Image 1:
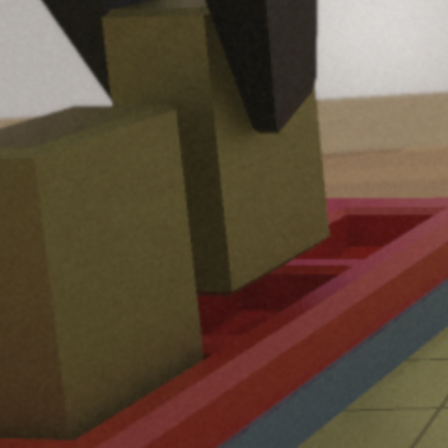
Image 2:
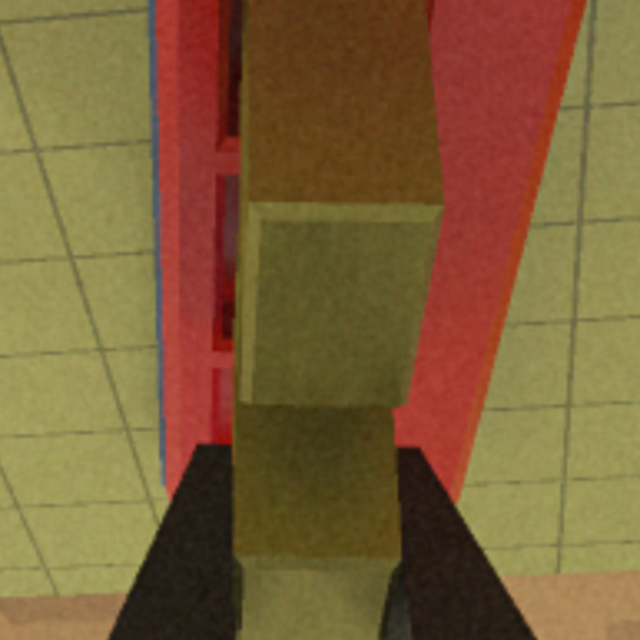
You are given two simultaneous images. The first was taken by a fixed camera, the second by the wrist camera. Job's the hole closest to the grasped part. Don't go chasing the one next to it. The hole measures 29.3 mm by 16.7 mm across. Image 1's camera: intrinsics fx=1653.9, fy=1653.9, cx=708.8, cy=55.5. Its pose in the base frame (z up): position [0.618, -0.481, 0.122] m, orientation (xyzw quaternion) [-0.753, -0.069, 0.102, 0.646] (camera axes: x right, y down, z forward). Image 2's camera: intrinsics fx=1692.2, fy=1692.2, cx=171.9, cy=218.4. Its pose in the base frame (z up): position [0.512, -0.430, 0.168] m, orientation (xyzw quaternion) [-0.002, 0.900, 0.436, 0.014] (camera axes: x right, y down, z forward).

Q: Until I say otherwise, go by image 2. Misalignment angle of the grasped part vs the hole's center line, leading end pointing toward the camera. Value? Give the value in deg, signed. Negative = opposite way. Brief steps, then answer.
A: Leading end at (303, 302)
30 mm back along its center line: (308, 566)
If it were straight, that would be at (310, 567)
The difference has a component of 0.5 px toward the camera
At about 4.97 px/mm, that's 0.5 / 4.97 = 0.1 mm
Its rear end leans asin(0.1 / 30) = 0° that way
Answer: 0
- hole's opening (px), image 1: (239, 297)
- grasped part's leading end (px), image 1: (236, 267)
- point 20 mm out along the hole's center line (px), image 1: (223, 151)
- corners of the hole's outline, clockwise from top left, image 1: (121, 331), (238, 266), (344, 267), (239, 332)
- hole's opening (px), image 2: (303, 270)
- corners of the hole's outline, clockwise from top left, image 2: (225, 179), (396, 182), (371, 350), (221, 347)
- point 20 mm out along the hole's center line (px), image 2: (307, 435)
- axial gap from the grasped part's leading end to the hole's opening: 4.1 mm
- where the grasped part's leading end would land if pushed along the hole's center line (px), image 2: (302, 270)
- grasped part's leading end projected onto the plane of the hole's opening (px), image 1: (239, 297)
